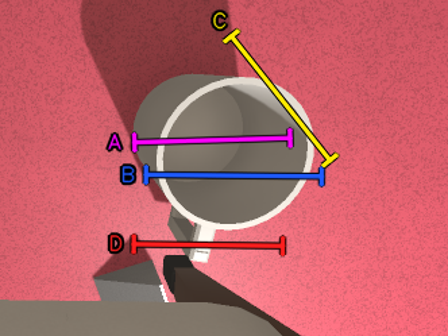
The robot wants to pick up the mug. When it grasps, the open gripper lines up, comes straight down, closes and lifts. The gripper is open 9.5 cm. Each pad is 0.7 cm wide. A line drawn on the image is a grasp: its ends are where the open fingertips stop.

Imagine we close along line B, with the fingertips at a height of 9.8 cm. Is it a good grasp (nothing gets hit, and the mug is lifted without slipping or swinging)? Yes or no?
No
